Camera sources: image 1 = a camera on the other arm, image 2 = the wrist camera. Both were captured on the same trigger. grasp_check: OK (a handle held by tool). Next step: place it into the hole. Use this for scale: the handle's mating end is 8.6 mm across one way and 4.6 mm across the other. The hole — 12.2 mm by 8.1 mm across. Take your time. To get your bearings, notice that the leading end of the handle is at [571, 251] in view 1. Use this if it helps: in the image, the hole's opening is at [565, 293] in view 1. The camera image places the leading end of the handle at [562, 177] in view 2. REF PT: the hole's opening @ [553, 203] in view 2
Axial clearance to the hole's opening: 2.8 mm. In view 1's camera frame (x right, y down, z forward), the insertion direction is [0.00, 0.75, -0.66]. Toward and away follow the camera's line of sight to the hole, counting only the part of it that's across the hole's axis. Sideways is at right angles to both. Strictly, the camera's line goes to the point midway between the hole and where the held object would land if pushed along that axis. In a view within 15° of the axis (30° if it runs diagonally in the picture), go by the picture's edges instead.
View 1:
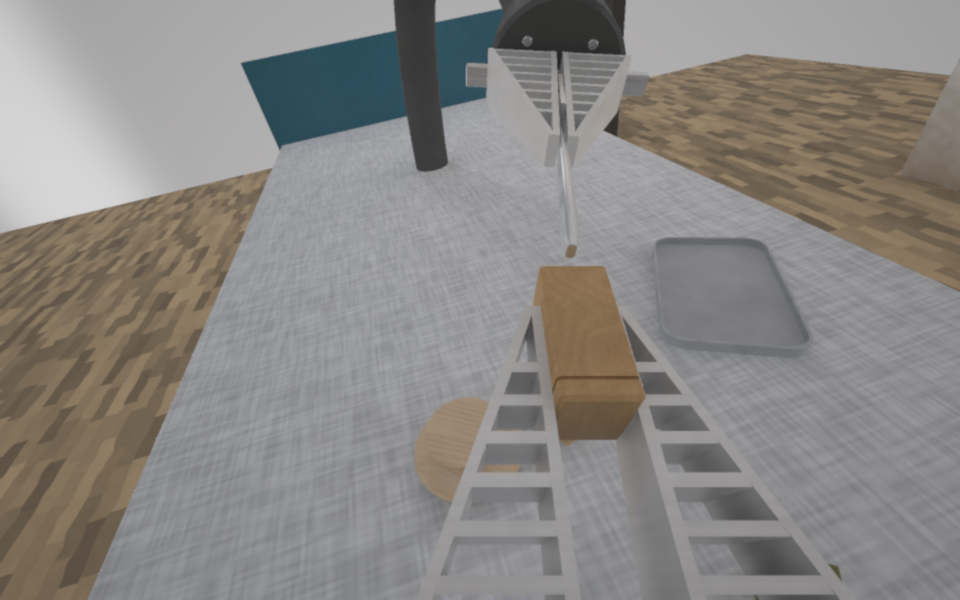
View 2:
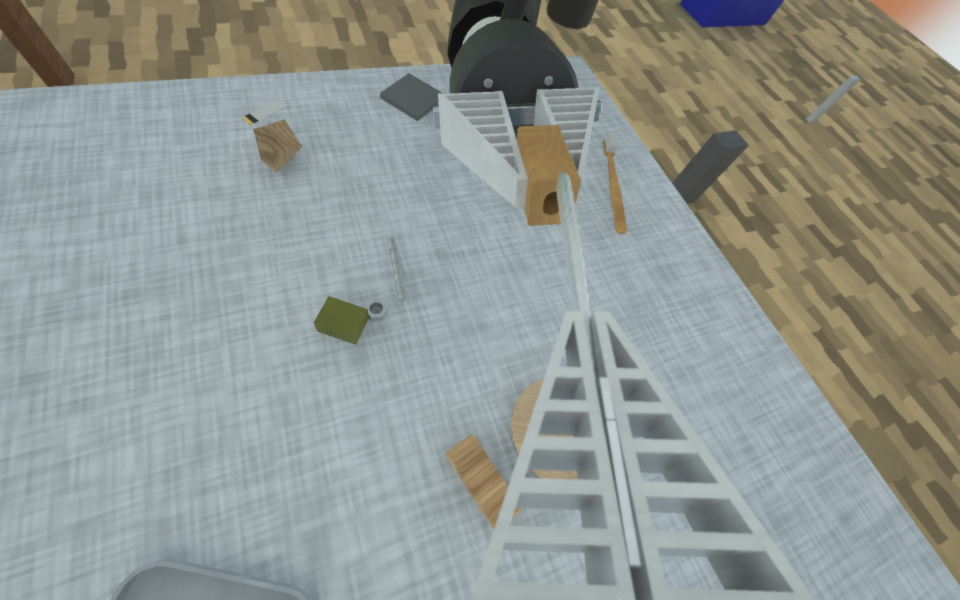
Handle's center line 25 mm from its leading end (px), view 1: [566, 203]
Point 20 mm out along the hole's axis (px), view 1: [556, 250]
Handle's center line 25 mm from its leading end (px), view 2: [569, 223]
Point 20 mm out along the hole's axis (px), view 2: [563, 236]
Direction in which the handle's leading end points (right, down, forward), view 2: [0.03, -0.82, 0.57]
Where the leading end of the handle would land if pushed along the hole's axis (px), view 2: [560, 173]
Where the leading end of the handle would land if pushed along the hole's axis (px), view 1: [572, 258]
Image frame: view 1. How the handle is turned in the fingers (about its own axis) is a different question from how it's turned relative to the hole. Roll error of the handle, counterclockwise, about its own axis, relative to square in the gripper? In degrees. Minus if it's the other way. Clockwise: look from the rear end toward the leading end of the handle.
0
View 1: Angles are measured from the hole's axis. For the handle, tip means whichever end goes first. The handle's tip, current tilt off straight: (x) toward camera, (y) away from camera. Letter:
x
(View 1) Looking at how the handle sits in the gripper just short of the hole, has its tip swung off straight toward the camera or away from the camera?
Its tip has swung 4° toward the camera.
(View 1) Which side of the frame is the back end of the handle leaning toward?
Right
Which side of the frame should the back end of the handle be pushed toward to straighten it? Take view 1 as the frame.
Left
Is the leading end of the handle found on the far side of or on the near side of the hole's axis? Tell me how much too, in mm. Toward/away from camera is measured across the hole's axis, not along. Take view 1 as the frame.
14.2 mm to the near side
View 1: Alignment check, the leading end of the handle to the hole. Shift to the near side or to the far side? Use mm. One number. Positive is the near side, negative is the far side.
-14.2
